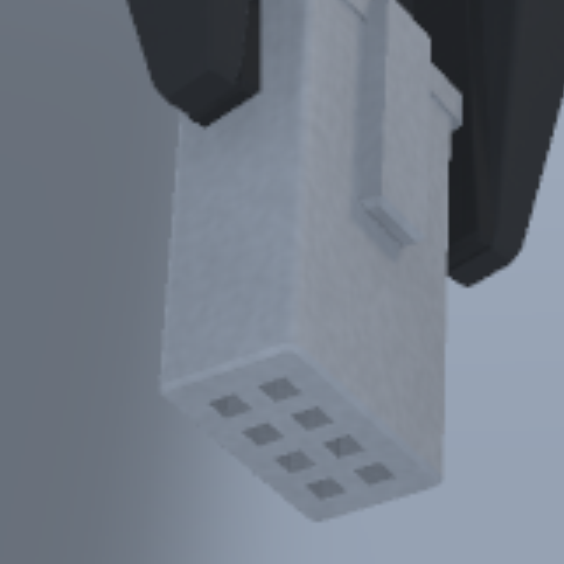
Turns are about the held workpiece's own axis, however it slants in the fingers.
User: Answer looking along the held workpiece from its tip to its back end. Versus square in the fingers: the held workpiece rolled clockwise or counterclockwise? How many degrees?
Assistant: Clockwise, 12°
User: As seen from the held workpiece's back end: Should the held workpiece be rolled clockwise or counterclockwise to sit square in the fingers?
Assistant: Clockwise
